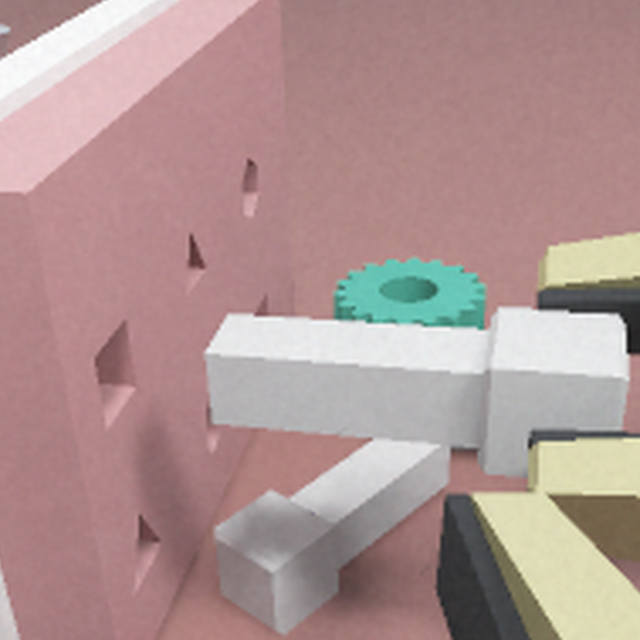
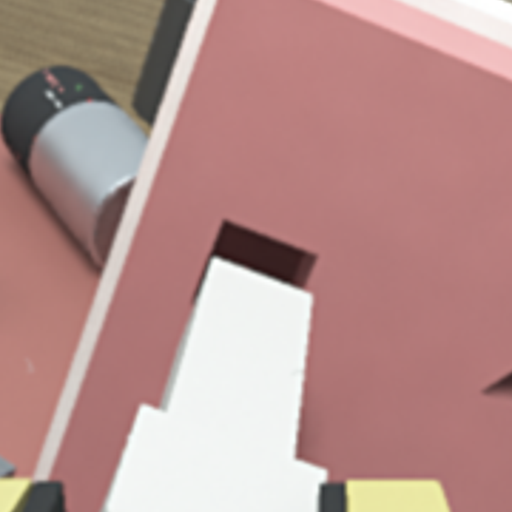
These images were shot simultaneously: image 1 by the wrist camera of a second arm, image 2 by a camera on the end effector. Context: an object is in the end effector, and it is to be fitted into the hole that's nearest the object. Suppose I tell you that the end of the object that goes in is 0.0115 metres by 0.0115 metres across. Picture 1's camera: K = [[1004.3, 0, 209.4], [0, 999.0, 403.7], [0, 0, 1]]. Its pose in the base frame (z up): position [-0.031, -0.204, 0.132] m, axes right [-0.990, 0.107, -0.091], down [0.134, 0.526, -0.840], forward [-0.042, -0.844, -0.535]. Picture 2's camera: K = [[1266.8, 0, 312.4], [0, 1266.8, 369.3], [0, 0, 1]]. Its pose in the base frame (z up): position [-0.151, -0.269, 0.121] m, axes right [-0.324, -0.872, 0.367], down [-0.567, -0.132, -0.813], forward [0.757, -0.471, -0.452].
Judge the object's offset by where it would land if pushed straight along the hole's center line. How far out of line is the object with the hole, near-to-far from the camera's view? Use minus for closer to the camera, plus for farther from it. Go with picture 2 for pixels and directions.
-2.7 mm

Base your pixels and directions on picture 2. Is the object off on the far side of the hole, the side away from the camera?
No

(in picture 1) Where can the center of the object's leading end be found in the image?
(220, 368)

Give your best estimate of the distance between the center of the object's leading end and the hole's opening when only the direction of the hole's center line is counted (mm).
16.7 mm

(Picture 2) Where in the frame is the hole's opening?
(253, 280)

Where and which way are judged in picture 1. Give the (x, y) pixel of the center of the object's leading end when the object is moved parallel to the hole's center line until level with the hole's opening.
(112, 359)

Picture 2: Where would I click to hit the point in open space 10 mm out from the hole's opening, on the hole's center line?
(245, 315)

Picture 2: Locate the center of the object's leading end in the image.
(244, 320)

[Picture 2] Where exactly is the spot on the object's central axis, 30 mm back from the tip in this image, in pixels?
(213, 465)

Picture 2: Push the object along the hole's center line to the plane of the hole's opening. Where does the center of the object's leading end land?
(257, 261)

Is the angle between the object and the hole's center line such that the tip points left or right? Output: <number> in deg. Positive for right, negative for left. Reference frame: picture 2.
0

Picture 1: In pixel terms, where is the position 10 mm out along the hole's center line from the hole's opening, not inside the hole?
(179, 378)

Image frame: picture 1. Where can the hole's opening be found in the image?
(116, 373)

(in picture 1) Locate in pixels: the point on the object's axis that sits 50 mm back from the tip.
(592, 396)

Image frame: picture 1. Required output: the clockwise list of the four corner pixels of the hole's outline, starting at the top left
(125, 317), (136, 387), (106, 430), (94, 358)

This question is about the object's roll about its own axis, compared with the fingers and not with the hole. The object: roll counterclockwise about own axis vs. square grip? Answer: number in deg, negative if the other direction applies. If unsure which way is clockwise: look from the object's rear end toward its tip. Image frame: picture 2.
-22

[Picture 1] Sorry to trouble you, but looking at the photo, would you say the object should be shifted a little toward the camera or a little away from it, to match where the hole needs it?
away
